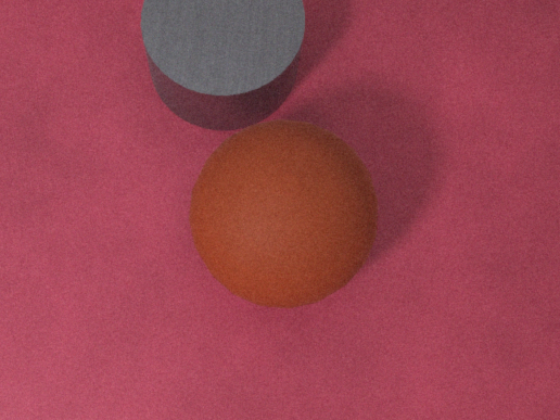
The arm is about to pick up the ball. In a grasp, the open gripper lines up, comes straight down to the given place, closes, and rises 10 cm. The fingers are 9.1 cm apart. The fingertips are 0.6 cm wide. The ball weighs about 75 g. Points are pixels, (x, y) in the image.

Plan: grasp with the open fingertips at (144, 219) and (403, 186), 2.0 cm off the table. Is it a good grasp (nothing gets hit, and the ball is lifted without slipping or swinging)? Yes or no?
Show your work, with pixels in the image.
Way in: clear.
The fingers overlap it by 4.1 cm from their tips.
Width at the pads: 6.1 cm
Once gripped, the pads press on it about 10° from head-on.
Weight: about 75 g
Center of mass: (283, 214), 0.7 cm horizontally from the middle of where it's gripped
The pads can hold that.
Answer: Yes
